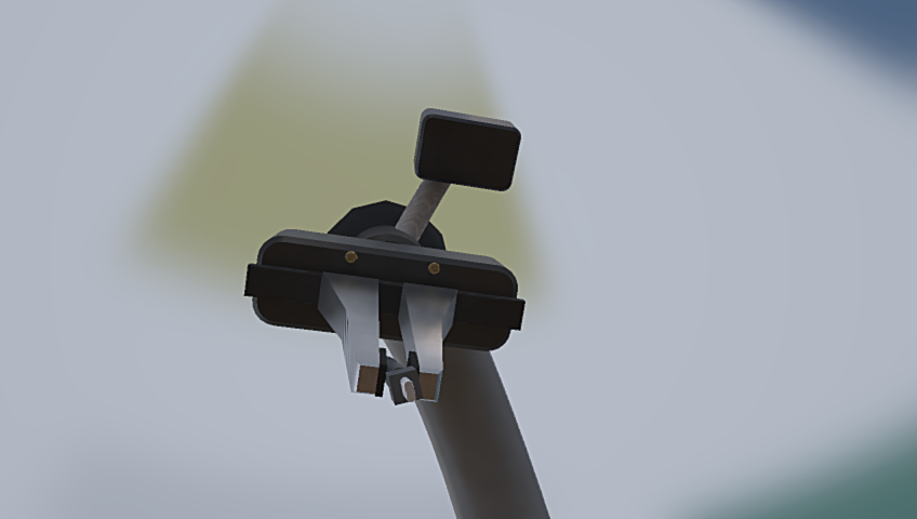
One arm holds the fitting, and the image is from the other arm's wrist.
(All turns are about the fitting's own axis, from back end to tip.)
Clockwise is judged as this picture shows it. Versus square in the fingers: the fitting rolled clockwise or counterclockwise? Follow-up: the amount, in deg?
20° counterclockwise
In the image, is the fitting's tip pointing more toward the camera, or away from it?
toward
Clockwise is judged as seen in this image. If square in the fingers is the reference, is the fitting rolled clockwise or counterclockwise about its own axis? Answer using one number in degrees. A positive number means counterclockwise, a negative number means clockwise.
20
